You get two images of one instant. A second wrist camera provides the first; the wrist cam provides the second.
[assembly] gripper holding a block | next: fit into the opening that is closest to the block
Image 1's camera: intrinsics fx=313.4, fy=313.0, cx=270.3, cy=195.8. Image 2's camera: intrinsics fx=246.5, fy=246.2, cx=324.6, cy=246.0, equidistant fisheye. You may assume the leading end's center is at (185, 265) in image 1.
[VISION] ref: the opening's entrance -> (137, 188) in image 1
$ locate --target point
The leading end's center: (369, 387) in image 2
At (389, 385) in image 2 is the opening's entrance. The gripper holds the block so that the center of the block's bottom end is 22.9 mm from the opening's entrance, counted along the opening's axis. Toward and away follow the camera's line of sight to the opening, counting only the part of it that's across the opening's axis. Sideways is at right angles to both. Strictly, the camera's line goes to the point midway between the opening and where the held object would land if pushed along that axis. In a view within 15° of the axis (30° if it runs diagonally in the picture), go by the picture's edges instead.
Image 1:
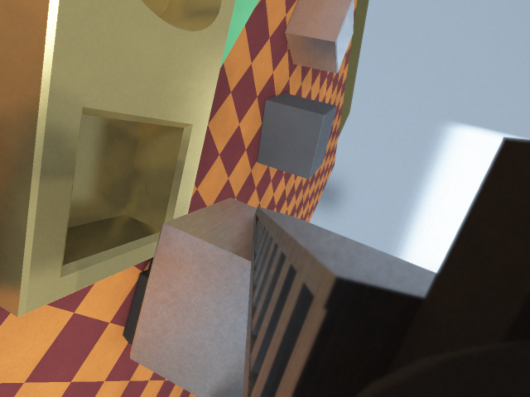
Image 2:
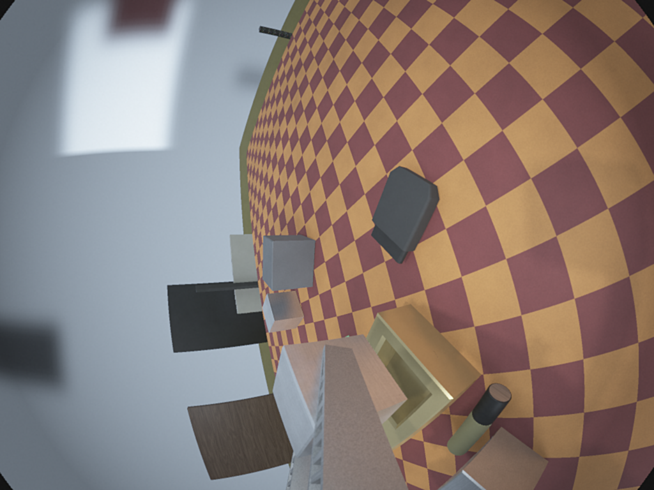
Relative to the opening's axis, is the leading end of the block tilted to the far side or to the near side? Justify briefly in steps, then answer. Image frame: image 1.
If it were straight, the block would be seen about 64° from end-on
It's seen about 69° from end-on
Its back end leans 69 - 64 = 5° to the far side, so its leading end points to the near side
Answer: Near side

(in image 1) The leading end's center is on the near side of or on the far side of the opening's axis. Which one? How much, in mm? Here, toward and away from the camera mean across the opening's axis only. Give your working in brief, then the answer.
Image 1: leading end at (185, 265), opening at (137, 188)
Image 2: leading end at (369, 387), opening at (389, 385)
Let g be the gap along the axis, d the offset away from image 1's camera, and s the offset downward in image 1
s ≈ 15.0 mm
In image 1 it looks 20.8 mm out along the axis: 0.78 g + 0.62 d - 0.06 s = 20.8
In image 2 it looks -3.7 mm across the axis (down is positive): -0.99 d + 0.15 s = -3.7
Solving: g = 23.0 mm, d = 6.0 mm
Answer: Far side, 6.0 mm
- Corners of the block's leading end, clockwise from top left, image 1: (162, 224), (227, 199), (200, 290), (130, 352)
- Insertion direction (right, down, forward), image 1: [-0.90, -0.32, 0.28]
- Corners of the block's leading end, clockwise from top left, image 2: (364, 336), (406, 398), (372, 432), (341, 378)
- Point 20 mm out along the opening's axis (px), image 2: (361, 398)
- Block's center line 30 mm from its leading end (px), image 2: (310, 402)
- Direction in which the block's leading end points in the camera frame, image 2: [0.89, 0.04, 0.45]
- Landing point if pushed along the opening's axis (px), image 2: (403, 371)
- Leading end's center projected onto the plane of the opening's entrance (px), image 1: (125, 237)
